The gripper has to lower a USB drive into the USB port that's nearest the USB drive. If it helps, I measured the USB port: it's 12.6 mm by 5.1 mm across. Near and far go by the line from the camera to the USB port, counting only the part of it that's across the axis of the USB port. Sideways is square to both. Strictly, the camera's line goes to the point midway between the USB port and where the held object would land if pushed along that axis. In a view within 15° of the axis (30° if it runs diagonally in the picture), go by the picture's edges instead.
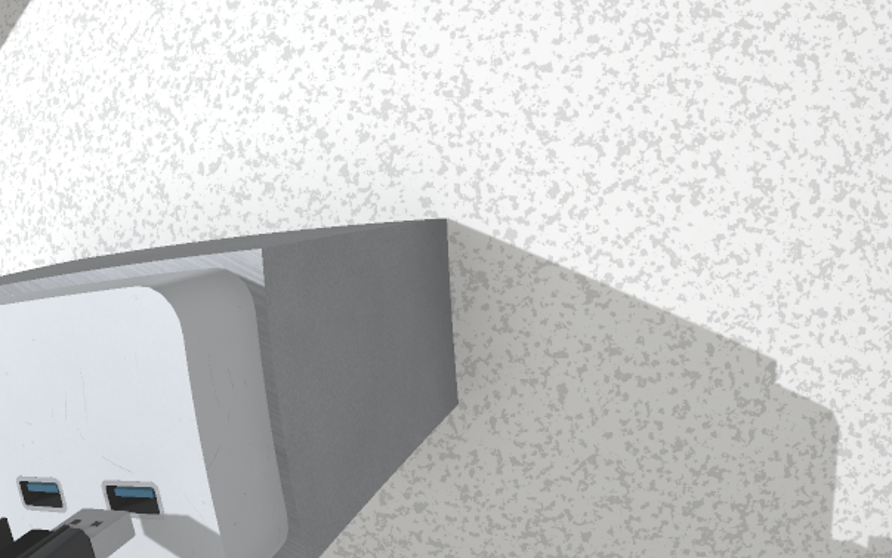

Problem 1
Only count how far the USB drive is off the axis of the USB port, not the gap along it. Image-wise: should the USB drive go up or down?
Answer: Up
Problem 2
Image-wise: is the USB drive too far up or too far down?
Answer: Too far down
